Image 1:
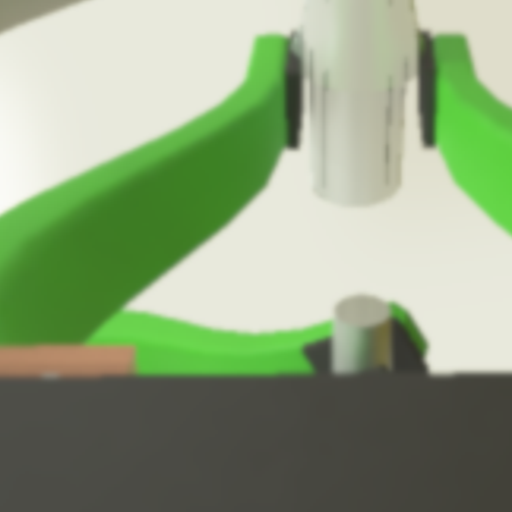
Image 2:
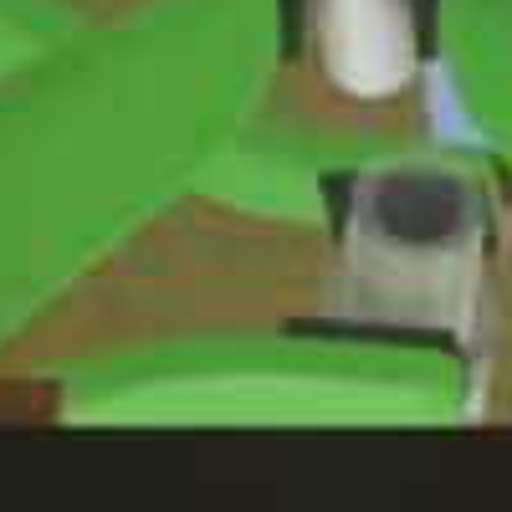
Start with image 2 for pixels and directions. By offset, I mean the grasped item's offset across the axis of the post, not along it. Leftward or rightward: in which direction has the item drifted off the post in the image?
Rightward
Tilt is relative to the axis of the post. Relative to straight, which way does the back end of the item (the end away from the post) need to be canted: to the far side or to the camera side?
Camera side
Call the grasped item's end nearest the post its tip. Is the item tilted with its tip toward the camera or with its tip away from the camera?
It's tilted 3.5° with its tip toward the camera.
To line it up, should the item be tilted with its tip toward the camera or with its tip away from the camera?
Tilt it 3.5° with its tip away from the camera.
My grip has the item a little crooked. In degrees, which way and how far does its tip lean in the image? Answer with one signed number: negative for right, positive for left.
-7.4°
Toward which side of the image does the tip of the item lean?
Right
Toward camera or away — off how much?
1.7 mm toward the camera.
